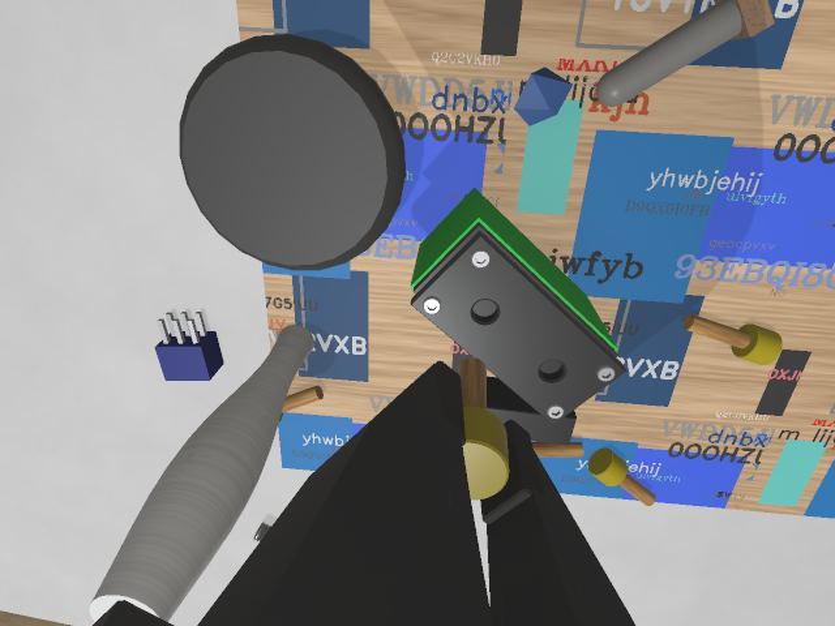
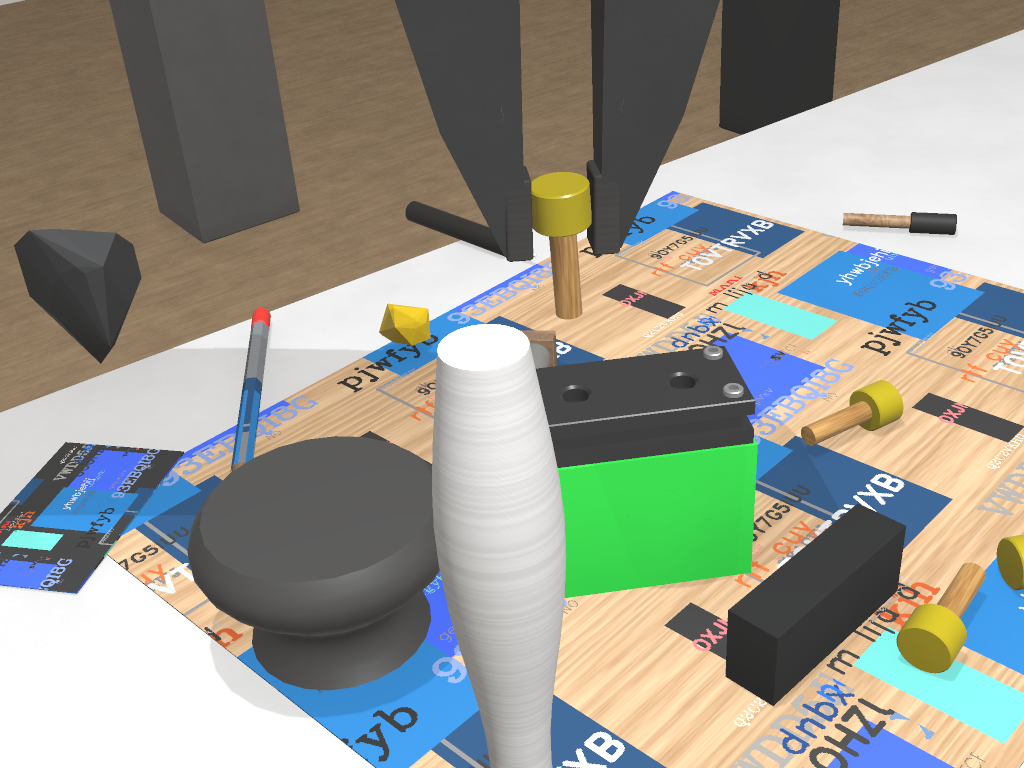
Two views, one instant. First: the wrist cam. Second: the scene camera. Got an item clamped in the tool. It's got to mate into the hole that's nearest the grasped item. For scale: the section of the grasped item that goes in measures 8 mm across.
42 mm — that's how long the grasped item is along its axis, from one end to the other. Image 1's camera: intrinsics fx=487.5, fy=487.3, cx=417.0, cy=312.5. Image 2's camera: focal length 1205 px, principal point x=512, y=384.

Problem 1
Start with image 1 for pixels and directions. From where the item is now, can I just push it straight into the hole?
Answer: No. Swing the item's rear end 2° to the right, pivoting on its tip. Move the item 5 mm to the right and 2 mm nearer to the camera. Then guide it straight in.
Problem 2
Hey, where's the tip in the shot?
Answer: x=472, y=369
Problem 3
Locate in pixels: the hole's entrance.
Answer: x=485, y=312
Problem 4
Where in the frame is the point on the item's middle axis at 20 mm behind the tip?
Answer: x=471, y=411
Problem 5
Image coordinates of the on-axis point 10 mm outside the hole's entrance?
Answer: x=486, y=325
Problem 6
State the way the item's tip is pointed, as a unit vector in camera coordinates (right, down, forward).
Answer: [0.12, -0.43, 0.90]
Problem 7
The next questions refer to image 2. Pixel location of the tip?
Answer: x=569, y=312
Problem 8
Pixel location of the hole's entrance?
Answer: x=575, y=393
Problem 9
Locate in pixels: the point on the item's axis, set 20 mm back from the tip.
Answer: x=564, y=253
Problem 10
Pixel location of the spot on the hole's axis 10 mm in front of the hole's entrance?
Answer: x=574, y=366
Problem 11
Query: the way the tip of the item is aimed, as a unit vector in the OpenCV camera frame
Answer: [0.10, 0.83, 0.55]
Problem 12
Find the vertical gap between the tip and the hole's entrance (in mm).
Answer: 33 mm
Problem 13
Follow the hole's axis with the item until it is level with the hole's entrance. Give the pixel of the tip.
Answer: x=573, y=404
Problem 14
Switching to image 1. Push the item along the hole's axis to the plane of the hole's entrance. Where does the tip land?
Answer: x=470, y=319
